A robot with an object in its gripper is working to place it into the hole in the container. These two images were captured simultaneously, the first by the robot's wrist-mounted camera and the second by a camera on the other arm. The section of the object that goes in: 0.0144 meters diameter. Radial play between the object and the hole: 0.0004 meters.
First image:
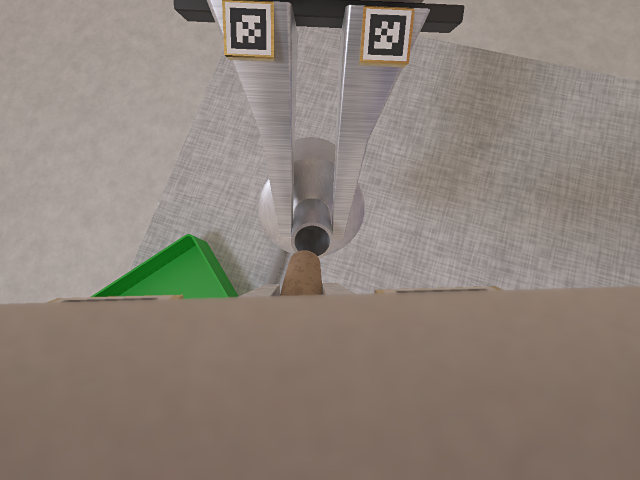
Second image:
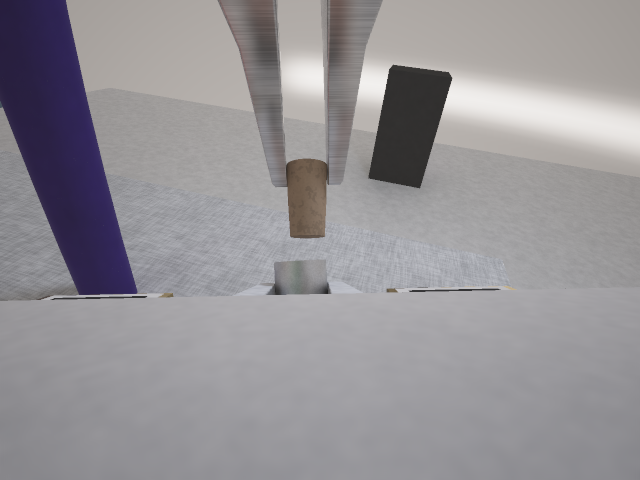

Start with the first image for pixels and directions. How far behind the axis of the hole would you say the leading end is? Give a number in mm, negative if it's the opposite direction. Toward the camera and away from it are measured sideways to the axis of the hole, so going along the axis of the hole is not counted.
5.5

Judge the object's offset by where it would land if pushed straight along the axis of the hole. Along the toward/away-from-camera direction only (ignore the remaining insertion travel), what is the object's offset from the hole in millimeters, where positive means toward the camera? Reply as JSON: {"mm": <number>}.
{"mm": -5.5}

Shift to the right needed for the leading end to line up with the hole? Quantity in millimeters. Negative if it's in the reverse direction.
3.1

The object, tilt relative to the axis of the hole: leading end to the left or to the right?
Right

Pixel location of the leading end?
(304, 263)

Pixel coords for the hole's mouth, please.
(312, 241)

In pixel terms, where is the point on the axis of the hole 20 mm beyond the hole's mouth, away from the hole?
(312, 267)

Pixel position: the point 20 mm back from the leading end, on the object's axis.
(301, 293)

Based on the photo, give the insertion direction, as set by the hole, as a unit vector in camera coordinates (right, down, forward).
[-0.03, -0.47, 0.88]

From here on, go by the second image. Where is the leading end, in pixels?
(307, 236)

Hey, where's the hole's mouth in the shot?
(300, 261)

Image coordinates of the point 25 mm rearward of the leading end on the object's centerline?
(306, 170)

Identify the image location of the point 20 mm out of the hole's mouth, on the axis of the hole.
(297, 204)

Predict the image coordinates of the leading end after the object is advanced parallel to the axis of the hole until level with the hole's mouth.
(308, 261)

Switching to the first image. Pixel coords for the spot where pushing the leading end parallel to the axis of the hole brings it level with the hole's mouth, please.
(305, 252)

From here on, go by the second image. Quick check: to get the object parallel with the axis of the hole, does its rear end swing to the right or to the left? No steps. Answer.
Left
